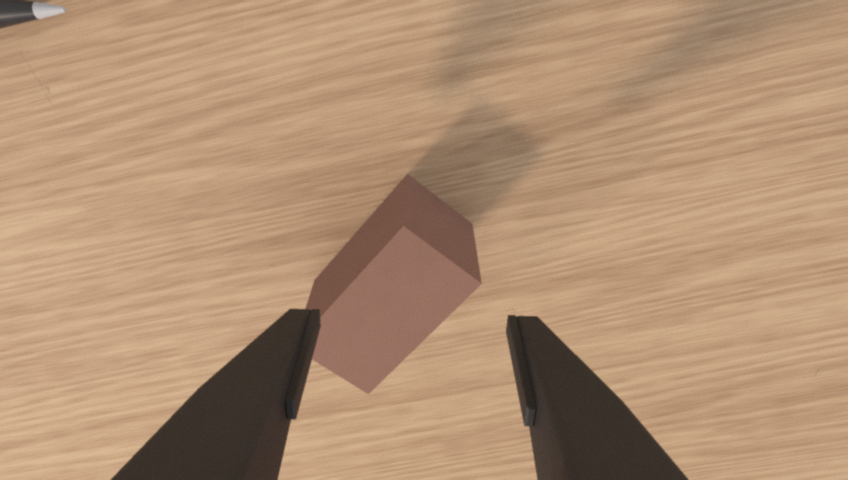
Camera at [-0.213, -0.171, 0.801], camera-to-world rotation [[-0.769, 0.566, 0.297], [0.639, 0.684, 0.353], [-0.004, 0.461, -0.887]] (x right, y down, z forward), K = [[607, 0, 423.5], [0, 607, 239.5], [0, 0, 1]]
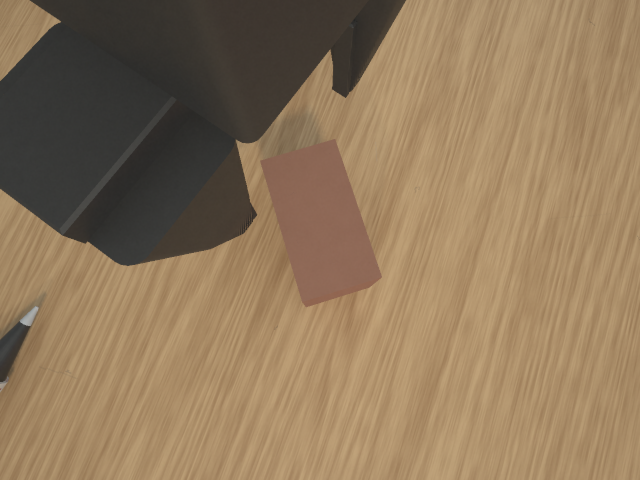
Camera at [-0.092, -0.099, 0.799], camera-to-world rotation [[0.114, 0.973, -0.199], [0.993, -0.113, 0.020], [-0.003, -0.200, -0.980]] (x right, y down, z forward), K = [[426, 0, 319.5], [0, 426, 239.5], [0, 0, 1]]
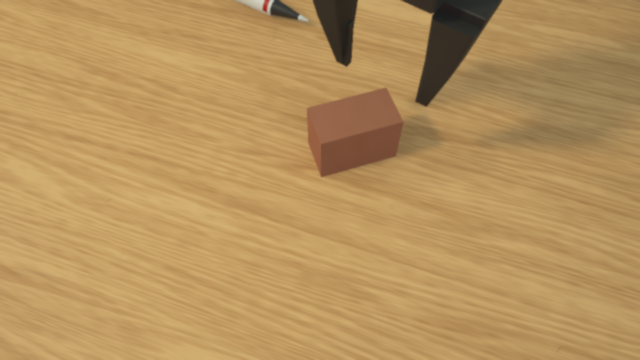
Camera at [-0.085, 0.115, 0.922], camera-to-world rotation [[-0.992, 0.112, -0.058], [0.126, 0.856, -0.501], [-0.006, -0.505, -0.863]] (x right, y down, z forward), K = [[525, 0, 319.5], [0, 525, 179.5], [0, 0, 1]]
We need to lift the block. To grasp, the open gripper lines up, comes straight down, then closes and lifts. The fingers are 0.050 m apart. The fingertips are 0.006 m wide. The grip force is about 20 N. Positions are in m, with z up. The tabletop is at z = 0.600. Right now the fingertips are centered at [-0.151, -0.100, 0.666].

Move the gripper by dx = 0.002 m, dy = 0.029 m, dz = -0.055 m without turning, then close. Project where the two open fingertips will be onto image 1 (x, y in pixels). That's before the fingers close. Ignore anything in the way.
[396, 284] and [532, 288]

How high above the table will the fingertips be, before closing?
0.011 m

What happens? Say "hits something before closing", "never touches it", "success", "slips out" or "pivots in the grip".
hits something before closing
